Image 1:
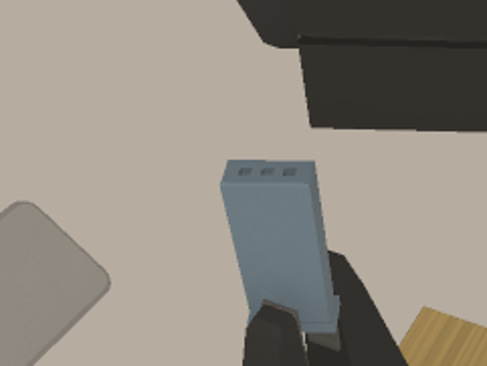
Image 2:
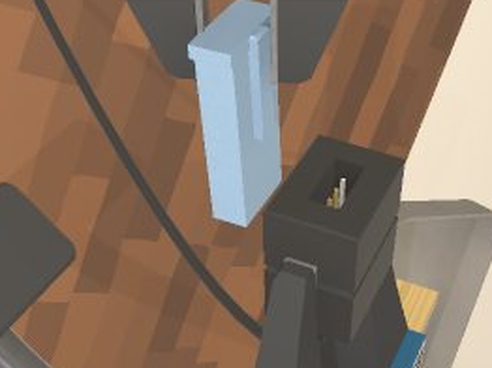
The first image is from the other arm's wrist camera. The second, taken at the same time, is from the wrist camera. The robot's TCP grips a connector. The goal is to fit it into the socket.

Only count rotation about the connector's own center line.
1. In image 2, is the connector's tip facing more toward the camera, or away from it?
Away

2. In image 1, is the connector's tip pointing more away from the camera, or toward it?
Toward

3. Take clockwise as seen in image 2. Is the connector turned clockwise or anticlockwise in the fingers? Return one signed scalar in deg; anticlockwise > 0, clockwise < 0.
-23

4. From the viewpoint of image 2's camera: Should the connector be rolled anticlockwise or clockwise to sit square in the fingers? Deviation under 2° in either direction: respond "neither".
Anticlockwise
